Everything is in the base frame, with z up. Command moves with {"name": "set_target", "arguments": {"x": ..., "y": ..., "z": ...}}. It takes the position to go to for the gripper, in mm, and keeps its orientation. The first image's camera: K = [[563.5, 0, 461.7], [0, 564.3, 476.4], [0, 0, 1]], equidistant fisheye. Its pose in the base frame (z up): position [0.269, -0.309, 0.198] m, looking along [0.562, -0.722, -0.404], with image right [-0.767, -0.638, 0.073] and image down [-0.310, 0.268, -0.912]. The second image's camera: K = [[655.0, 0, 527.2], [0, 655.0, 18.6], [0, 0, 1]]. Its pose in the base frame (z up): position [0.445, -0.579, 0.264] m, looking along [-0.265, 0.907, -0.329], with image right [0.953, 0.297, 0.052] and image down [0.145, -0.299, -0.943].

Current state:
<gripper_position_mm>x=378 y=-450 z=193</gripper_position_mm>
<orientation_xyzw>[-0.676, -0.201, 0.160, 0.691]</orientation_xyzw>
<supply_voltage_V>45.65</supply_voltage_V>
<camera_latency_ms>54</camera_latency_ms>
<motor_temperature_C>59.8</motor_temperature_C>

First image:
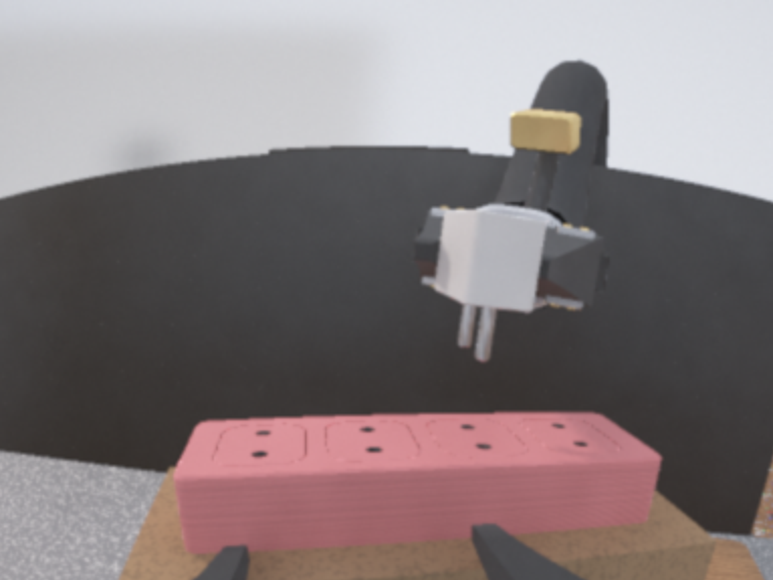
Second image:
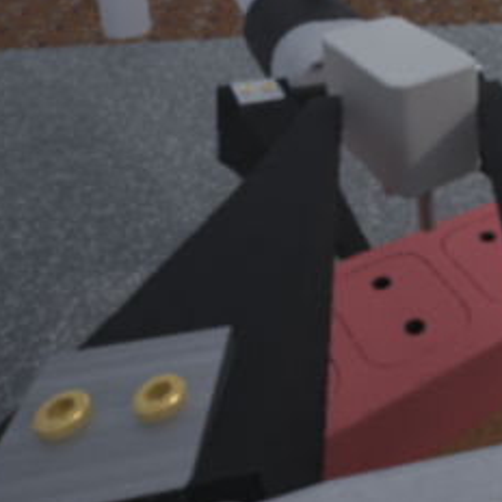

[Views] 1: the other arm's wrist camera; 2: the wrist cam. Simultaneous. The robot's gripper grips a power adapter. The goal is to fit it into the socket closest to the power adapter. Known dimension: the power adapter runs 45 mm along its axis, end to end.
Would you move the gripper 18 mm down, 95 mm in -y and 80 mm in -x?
{"name": "set_target", "arguments": {"x": 298, "y": -545, "z": 175}}
